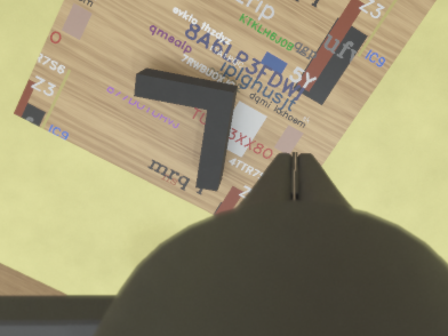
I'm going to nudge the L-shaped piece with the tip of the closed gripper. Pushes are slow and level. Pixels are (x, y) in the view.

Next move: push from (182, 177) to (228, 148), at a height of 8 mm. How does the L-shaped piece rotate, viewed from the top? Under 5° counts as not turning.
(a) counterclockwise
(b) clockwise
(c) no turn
a
